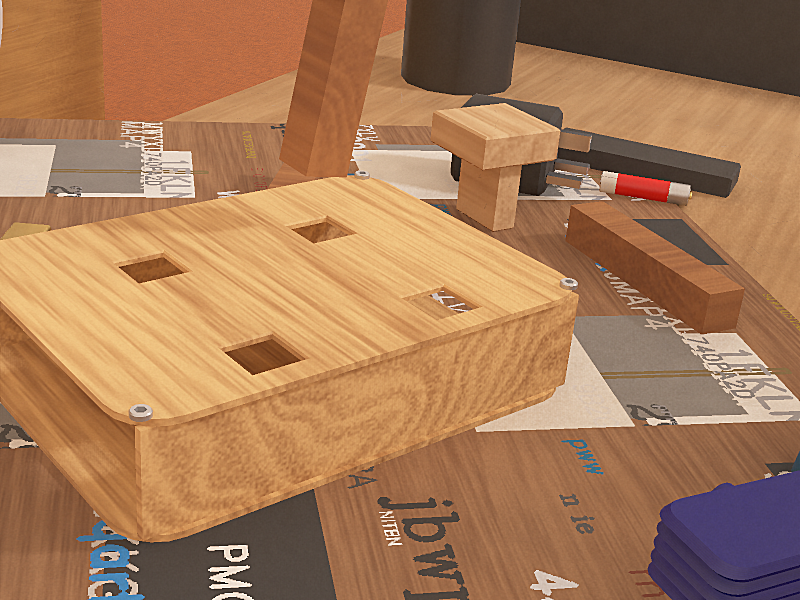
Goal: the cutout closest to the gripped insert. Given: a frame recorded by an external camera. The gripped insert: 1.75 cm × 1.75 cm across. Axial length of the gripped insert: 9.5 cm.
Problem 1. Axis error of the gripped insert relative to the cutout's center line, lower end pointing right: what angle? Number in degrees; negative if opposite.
-9
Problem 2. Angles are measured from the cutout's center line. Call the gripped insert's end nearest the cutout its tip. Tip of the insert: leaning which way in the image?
Left
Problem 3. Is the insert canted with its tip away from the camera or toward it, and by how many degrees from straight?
Tip toward the camera, 4°
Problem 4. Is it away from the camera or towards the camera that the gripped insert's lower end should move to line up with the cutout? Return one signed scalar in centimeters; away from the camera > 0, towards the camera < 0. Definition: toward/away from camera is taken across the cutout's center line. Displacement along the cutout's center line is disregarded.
-0.28
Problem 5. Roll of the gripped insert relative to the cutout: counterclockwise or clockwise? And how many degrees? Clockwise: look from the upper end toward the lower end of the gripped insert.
clockwise, 1°
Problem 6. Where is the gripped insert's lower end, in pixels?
(312, 168)
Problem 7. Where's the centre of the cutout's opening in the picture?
(320, 228)
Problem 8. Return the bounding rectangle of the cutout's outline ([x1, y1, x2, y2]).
[285, 216, 355, 242]
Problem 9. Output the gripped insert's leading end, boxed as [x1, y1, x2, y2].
[278, 159, 346, 177]
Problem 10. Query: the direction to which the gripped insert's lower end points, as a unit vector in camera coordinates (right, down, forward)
[-0.24, 0.90, 0.36]
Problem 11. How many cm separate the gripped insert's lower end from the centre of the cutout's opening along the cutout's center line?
2.17 cm
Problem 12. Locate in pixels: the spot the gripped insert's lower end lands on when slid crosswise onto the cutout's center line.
(323, 171)
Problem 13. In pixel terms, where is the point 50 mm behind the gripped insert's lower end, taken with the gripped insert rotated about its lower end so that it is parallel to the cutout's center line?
(319, 26)
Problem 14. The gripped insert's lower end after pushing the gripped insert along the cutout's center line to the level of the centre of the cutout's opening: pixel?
(309, 225)
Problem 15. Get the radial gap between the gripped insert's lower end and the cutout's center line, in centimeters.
0.48 cm
